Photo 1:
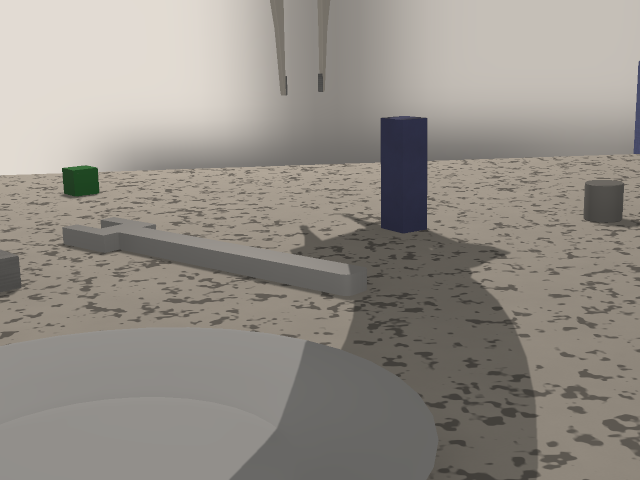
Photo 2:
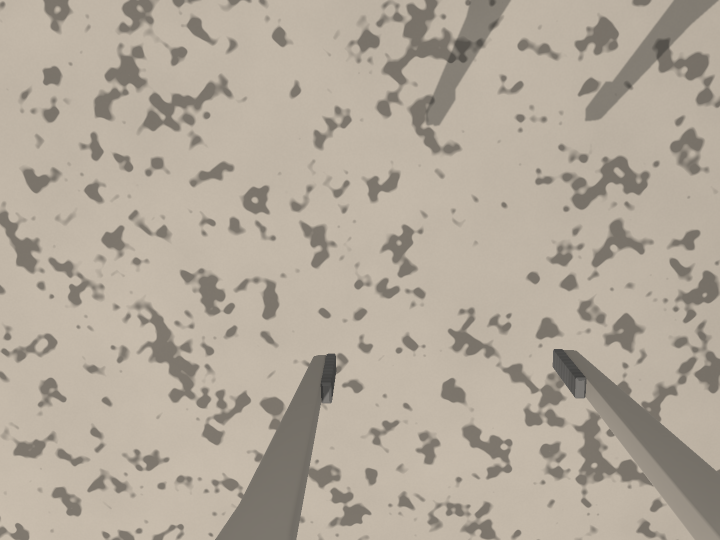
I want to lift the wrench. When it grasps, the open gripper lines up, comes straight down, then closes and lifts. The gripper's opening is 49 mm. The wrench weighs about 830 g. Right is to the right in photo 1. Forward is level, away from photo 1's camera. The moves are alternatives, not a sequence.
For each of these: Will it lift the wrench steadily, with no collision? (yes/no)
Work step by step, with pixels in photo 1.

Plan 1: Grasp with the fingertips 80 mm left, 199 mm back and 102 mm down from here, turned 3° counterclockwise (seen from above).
Open fingertips: (171, 256) and (217, 243)
Their height above the table: 7 mm
Way in: clear.
The fingers overlap it by 7 mm from their tips.
Width at the pads: 23 mm
Once gripped, the pads press on it head-on.
Weight: about 830 g
Center of mass: (194, 250), 1 mm horizontally from the middle of where it's gripped
The pads can hold that.
Answer: yes

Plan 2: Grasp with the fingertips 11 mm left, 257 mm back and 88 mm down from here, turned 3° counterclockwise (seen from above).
Open fingertips: (260, 255) and (305, 241)
Their height above the table: 20 mm
Way in: clear.
Between the pads: nothing. They close 7 mm short of it.
Answer: no
